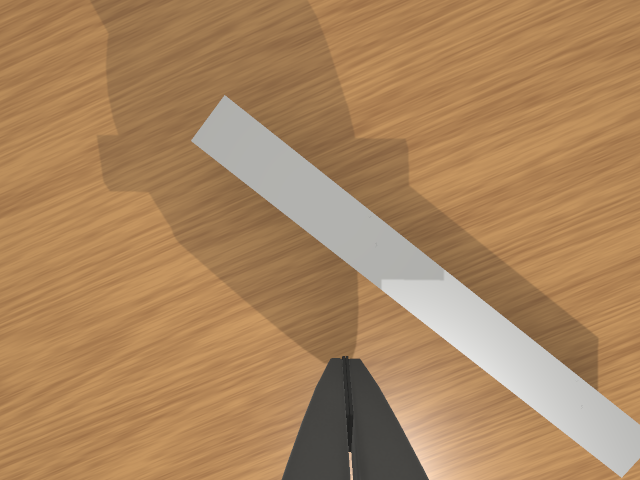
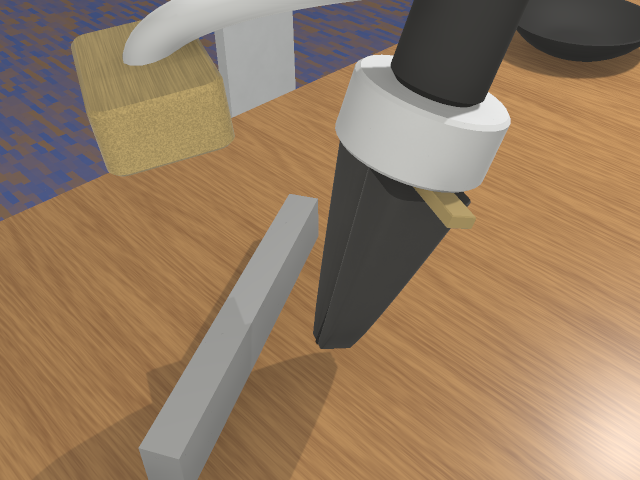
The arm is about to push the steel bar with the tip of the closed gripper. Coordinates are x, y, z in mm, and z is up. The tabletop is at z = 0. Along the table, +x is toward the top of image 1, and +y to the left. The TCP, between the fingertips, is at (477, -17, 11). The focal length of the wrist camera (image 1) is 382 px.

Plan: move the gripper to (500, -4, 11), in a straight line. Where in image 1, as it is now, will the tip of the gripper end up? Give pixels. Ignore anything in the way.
(311, 317)

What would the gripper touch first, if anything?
Nothing
